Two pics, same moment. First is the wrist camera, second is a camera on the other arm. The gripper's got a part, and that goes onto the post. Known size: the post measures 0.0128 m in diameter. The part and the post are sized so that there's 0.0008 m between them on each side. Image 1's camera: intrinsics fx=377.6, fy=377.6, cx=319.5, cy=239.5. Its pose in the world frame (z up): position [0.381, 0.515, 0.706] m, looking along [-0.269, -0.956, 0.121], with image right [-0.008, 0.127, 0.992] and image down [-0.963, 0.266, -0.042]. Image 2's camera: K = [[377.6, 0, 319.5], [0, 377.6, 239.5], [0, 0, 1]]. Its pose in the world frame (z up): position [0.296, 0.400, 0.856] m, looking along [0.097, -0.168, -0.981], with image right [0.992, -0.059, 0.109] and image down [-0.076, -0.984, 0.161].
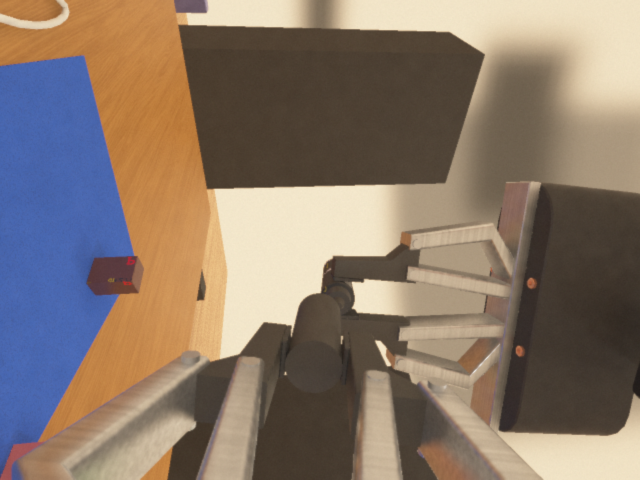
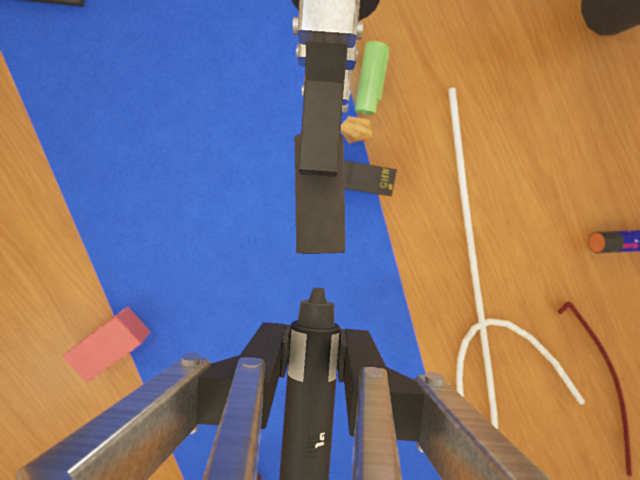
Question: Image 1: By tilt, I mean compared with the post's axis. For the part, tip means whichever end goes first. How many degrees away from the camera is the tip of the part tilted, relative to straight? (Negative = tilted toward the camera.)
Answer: -5°
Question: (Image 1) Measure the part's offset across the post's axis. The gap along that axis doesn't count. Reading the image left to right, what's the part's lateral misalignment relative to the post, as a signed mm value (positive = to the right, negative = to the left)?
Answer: -8 mm
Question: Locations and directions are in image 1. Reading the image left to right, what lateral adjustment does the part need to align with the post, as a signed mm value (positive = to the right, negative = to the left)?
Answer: +8 mm
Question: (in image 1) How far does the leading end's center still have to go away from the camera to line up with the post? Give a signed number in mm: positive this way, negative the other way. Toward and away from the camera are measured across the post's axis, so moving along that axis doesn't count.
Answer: 0
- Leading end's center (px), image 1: [318, 313]
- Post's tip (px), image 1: [338, 306]
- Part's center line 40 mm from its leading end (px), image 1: [313, 364]
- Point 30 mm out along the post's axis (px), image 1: [339, 330]
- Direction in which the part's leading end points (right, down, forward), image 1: [0.04, -0.21, 0.98]
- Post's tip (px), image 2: [318, 288]
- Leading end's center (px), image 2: [320, 252]
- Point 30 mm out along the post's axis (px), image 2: [325, 200]
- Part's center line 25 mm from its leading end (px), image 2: [319, 183]
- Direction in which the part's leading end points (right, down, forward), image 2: [0.02, 1.00, 0.00]
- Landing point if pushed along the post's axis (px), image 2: [318, 285]
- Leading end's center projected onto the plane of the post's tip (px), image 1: [319, 304]
